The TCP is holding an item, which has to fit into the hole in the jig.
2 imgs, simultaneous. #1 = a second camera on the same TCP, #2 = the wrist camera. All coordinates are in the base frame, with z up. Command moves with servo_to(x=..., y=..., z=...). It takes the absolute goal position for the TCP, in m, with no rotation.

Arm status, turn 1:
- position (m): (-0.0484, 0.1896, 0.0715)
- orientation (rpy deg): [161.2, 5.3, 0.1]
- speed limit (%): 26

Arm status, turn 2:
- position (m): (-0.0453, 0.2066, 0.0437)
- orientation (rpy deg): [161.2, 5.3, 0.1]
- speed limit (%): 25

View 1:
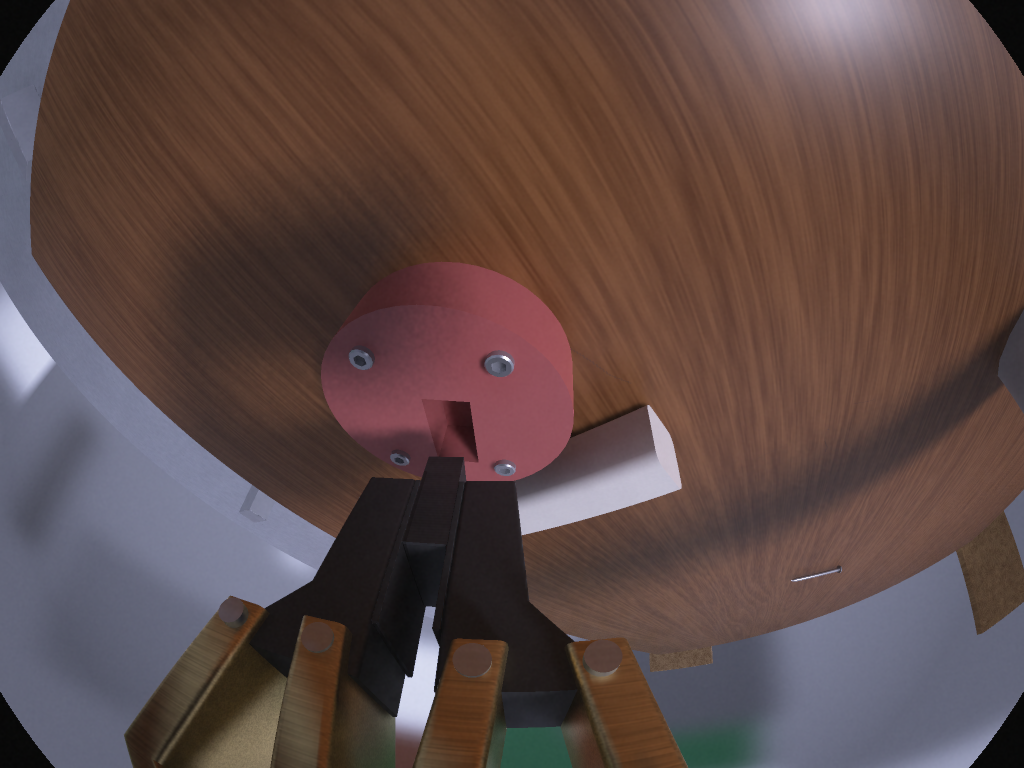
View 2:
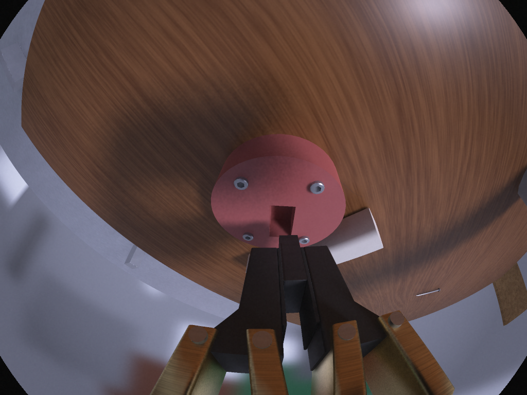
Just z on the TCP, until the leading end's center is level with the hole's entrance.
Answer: servo_to(x=-0.0453, y=0.2066, z=0.0269)
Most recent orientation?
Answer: [161.2, 5.3, 0.1]
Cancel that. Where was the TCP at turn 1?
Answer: (-0.0484, 0.1896, 0.0715)
